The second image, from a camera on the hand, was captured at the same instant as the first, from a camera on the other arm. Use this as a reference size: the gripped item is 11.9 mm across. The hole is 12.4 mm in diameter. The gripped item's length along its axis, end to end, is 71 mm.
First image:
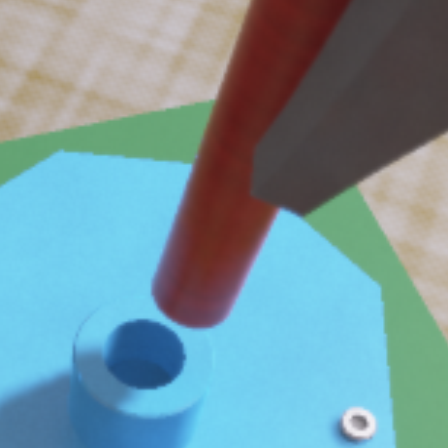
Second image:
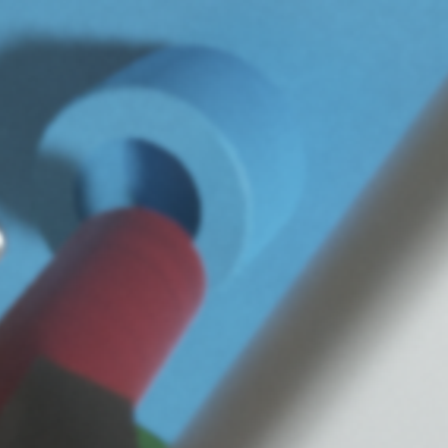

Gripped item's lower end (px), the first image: (192, 293)
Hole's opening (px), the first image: (144, 353)
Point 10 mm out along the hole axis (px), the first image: (151, 315)
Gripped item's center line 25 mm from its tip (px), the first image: (242, 173)
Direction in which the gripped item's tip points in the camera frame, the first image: [-0.20, 0.48, 0.86]
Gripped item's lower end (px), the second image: (135, 274)
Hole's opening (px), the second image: (137, 203)
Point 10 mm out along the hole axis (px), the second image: (91, 240)
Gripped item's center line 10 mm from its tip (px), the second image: (95, 327)
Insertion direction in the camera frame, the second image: [0.30, -0.36, 0.88]
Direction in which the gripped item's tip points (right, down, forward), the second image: [0.22, -0.42, 0.88]
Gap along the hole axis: 14 mm
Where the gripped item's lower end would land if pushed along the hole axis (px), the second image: (195, 221)
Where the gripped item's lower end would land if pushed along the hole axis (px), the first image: (180, 346)
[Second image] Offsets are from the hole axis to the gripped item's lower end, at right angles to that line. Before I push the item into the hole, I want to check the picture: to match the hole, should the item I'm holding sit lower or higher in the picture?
higher
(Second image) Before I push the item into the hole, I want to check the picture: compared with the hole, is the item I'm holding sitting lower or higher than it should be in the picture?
lower
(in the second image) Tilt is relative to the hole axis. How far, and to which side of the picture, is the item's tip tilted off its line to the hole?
5° to the left
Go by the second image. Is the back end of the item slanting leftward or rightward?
It slants rightward.
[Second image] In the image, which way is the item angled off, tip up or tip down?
Tip up
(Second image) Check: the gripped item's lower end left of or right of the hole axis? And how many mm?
6 mm right
